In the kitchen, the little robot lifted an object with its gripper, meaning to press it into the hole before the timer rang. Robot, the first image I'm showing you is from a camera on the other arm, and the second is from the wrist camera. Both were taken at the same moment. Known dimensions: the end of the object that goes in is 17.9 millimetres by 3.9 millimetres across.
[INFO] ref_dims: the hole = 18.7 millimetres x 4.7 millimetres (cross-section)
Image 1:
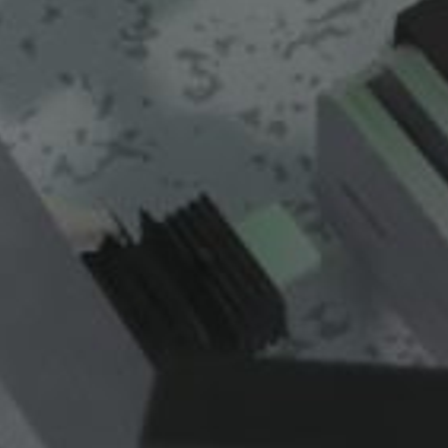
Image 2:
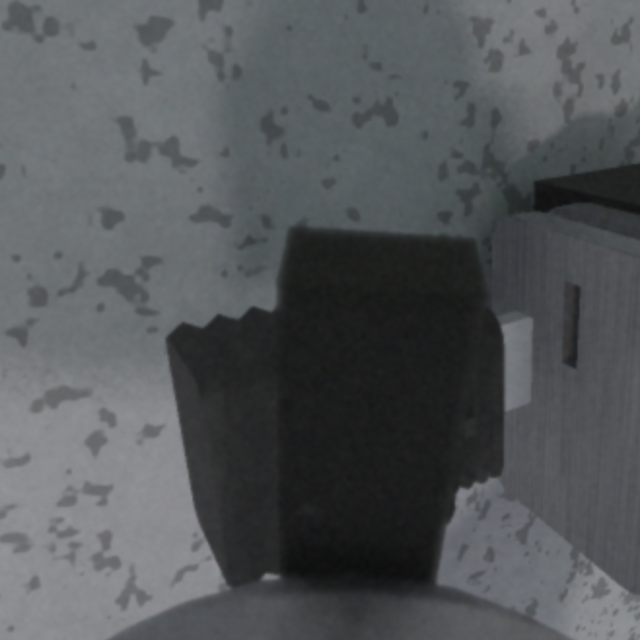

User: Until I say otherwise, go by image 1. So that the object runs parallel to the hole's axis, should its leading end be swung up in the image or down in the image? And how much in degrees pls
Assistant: 0 degrees
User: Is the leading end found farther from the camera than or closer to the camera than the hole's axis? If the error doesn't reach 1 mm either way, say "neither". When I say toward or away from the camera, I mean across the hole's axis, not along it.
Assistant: Closer
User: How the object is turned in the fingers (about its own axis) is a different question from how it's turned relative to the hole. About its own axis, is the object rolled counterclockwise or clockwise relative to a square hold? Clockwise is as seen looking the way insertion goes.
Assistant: Counterclockwise
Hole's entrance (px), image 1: [362, 209]
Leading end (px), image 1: [300, 233]
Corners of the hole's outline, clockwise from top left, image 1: [339, 174], [386, 234], [385, 244], [339, 185]
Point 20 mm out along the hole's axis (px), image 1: [291, 253]
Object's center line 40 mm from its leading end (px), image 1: [148, 327]
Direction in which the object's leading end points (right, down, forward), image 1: [0.82, -0.55, 0.19]
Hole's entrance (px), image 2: [570, 325]
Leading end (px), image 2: [525, 356]
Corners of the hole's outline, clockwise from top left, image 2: [564, 280], [580, 286], [576, 370], [561, 361]
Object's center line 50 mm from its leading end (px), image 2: [279, 434]
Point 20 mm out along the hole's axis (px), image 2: [493, 348]
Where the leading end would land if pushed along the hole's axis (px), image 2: [593, 335]
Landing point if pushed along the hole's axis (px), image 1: [363, 194]
